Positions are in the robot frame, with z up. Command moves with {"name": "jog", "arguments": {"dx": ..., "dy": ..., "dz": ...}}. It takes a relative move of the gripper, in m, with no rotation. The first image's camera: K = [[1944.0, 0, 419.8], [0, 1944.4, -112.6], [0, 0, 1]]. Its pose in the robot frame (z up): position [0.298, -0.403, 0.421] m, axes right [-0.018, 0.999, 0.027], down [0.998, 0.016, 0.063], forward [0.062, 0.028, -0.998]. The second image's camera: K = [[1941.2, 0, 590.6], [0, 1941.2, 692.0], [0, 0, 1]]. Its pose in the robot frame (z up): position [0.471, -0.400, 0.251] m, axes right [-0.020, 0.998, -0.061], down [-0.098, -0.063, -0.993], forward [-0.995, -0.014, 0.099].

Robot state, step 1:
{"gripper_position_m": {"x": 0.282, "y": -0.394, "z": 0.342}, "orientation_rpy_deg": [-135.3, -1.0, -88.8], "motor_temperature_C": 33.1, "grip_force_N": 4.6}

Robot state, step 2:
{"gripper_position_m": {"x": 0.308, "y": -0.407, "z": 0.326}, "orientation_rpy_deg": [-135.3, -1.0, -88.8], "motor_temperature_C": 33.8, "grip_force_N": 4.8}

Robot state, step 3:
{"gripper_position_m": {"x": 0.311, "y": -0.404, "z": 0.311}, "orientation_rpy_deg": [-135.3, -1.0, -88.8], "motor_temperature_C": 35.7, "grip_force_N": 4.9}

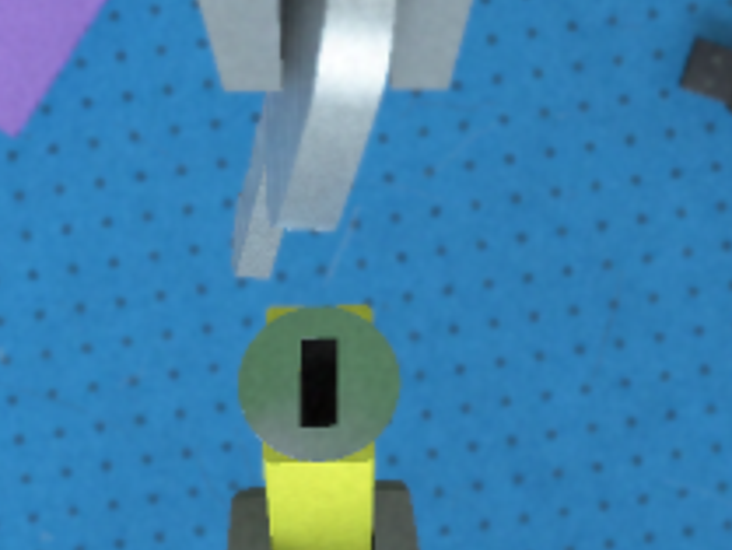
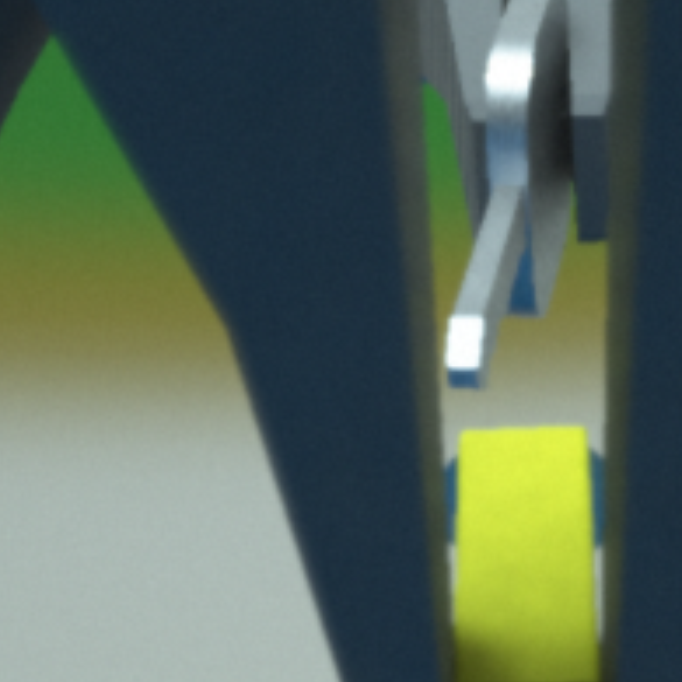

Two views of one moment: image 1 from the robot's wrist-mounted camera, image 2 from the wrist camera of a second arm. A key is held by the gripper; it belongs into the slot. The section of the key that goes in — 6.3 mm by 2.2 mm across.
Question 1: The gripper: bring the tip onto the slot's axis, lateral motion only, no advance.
{"name": "jog", "arguments": {"dx": 0.002, "dy": 0.005, "dz": 0.001}}
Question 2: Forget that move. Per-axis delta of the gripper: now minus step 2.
{"x": 0.003, "y": 0.003, "z": -0.015}
